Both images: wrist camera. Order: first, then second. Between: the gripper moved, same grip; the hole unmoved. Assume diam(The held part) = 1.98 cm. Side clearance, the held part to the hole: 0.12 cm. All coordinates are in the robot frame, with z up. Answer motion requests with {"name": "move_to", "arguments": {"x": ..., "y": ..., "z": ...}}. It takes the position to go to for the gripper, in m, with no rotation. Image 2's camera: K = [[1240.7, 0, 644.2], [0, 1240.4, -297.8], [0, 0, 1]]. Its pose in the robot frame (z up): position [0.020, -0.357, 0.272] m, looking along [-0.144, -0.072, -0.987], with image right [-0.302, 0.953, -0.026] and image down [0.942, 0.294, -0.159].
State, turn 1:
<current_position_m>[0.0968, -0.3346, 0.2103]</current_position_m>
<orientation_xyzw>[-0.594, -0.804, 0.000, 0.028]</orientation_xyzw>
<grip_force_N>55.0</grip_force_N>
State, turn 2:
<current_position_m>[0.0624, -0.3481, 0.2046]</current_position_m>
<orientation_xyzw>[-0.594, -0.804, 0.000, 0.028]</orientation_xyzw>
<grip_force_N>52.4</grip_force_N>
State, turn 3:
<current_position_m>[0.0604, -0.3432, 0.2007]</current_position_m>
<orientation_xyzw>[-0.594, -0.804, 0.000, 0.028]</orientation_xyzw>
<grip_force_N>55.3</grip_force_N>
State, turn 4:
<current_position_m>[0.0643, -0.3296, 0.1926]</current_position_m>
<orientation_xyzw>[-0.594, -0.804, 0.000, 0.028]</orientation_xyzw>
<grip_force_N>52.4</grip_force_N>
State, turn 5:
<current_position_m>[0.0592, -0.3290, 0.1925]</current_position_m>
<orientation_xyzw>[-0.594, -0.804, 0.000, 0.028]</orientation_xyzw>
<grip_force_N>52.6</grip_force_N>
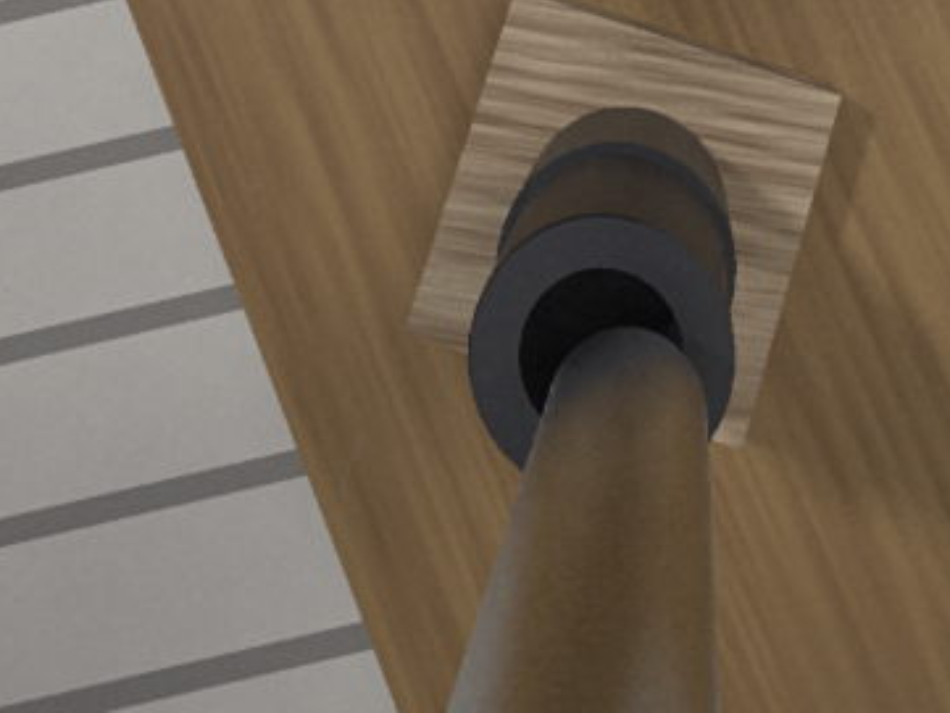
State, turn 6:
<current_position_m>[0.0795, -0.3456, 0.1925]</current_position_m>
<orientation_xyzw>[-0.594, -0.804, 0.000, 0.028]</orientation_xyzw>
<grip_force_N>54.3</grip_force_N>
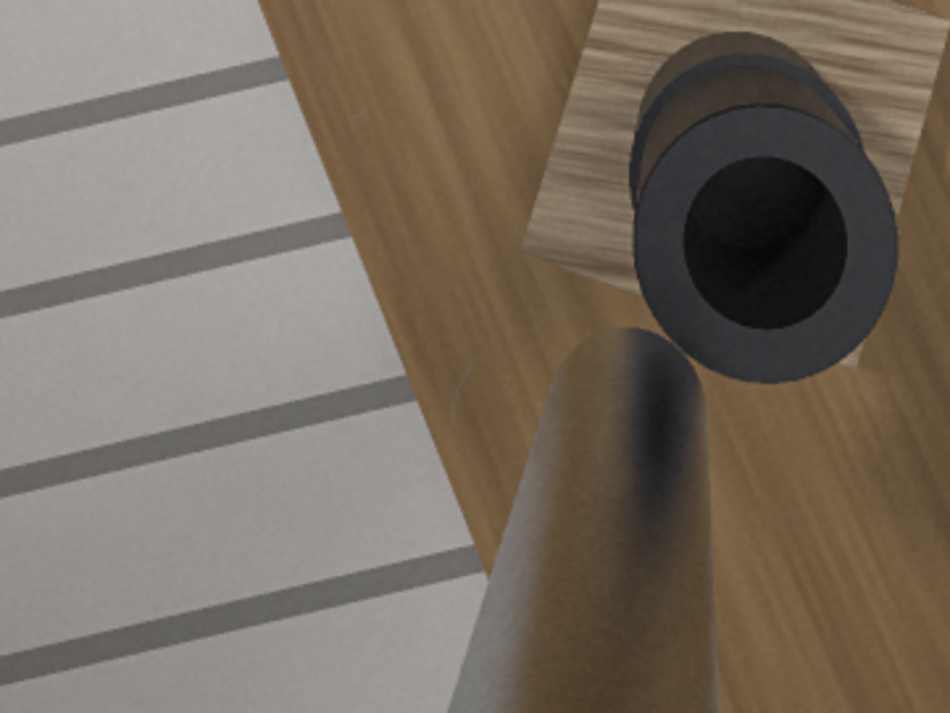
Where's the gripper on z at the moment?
0.1925 m
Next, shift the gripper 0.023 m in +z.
{"name": "move_to", "arguments": {"x": 0.0795, "y": -0.3456, "z": 0.2155}}
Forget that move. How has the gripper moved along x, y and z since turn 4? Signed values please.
[0.0152, -0.0160, -0.0001]
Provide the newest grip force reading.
54.3 N
